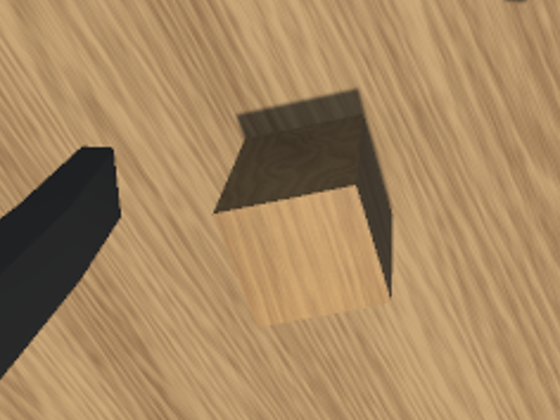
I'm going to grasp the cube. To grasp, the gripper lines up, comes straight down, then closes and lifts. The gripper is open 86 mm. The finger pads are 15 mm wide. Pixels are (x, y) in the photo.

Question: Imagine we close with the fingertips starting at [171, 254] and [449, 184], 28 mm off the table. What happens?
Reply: It's held firmly, and lifts cleanly.
